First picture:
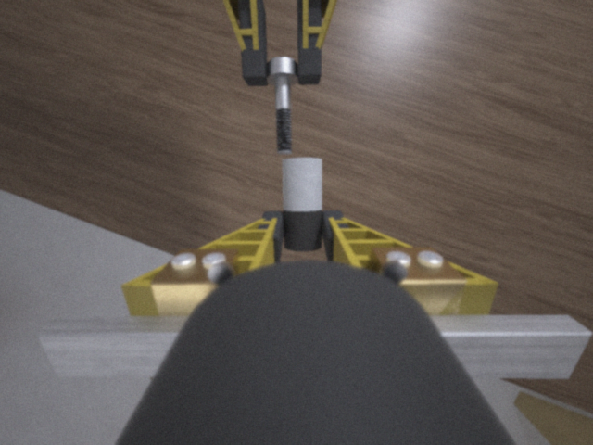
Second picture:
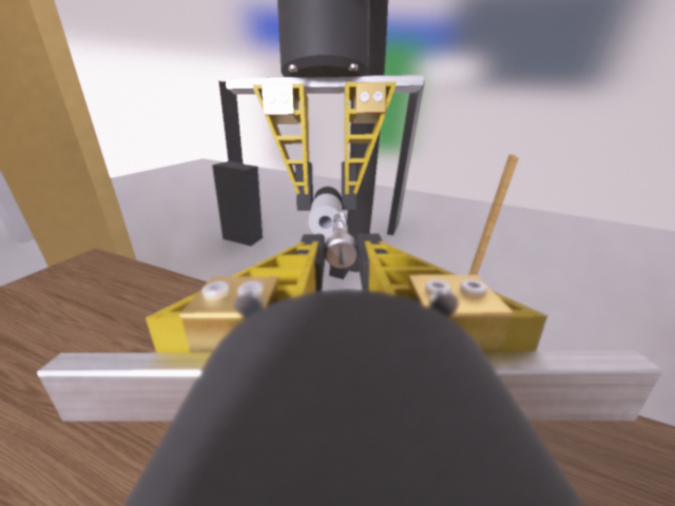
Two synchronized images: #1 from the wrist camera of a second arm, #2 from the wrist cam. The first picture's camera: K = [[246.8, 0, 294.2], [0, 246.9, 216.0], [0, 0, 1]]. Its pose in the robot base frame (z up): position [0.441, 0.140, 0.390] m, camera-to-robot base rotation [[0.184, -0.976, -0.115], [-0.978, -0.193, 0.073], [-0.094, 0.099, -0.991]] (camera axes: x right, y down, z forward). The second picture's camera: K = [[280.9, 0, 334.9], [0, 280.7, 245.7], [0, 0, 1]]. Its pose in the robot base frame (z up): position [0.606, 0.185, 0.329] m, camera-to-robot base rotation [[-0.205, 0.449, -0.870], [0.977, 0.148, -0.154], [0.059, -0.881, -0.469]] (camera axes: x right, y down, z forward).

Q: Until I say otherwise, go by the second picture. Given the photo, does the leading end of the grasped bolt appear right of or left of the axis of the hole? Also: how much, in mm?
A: right, 8 mm
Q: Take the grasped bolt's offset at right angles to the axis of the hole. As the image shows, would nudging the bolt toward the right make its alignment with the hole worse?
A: Yes
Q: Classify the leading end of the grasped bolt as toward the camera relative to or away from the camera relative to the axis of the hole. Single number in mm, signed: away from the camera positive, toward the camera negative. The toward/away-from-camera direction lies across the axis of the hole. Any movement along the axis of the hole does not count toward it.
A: -4
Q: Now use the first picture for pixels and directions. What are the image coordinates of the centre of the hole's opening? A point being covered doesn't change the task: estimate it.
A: (301, 159)
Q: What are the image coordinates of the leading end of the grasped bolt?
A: (284, 153)
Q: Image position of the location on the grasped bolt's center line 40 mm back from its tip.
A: (282, 68)
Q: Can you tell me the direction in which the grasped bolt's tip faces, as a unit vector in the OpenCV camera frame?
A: [0.03, 1.00, 0.08]
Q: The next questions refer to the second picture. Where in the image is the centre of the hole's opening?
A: (325, 222)
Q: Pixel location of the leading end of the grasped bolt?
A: (339, 218)
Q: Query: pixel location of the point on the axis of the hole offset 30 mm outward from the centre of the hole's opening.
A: (323, 244)
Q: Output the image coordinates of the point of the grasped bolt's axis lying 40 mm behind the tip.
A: (341, 252)
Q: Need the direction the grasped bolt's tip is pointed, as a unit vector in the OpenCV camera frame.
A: [-0.01, -0.48, 0.88]
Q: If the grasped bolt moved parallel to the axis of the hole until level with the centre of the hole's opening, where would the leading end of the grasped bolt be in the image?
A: (339, 216)
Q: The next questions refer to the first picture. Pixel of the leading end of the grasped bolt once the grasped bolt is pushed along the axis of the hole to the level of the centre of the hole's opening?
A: (284, 159)
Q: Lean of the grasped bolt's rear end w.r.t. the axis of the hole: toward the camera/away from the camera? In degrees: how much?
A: away, 2°
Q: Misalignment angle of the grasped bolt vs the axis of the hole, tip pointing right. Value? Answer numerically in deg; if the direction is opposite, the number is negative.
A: 1
